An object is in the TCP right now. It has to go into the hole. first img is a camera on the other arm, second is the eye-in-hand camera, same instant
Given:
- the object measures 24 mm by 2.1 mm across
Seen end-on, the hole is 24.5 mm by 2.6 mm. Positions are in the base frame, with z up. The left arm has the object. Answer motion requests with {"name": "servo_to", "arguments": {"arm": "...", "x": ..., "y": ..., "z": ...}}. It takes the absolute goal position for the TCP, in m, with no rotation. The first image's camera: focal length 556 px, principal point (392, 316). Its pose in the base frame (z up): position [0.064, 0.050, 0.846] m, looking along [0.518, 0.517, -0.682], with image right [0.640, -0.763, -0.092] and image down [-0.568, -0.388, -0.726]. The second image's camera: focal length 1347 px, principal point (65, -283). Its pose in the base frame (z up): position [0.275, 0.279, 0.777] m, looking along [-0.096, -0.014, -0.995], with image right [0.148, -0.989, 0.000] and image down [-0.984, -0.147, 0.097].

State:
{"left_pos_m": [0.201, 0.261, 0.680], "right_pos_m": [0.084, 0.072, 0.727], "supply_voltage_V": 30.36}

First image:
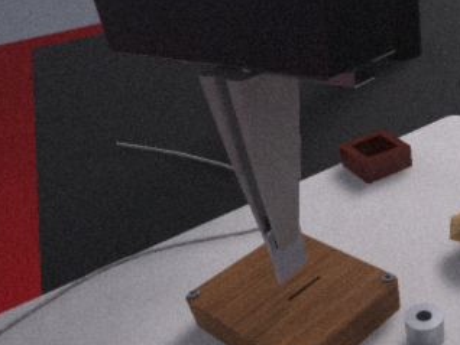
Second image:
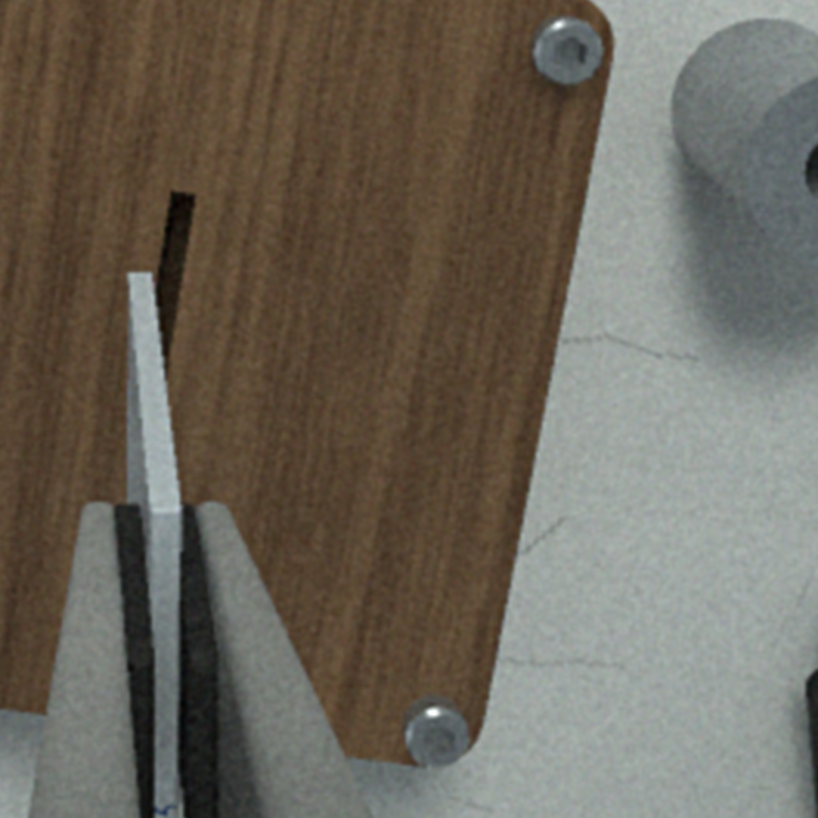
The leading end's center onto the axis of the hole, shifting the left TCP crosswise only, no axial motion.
{"name": "servo_to", "arguments": {"arm": "left", "x": 0.203, "y": 0.258, "z": 0.680}}
